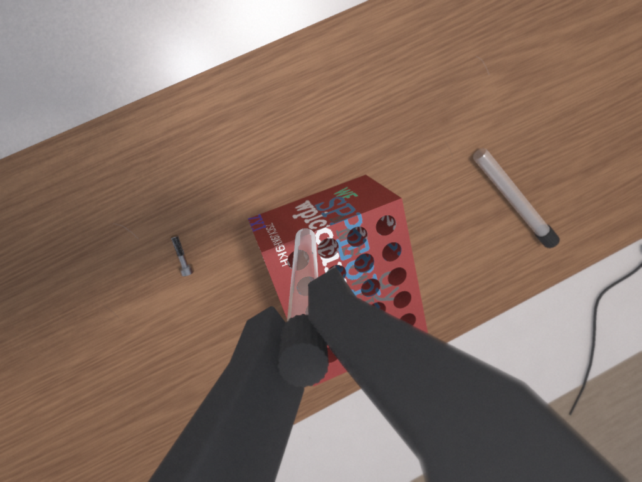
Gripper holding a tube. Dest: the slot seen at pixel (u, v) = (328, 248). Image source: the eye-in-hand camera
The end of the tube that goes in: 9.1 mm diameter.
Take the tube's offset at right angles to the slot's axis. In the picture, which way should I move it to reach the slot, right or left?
right

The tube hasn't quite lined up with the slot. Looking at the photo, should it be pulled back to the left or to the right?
It should be pulled back to the right.

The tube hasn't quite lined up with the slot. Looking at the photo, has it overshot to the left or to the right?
It has overshot to the left.

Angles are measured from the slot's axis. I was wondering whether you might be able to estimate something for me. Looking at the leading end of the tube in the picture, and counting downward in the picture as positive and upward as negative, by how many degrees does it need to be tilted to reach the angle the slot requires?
-6°

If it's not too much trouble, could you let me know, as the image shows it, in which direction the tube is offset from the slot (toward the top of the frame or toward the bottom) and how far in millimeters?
Toward the top of the frame, 10.9 mm

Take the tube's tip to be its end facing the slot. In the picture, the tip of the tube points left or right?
right
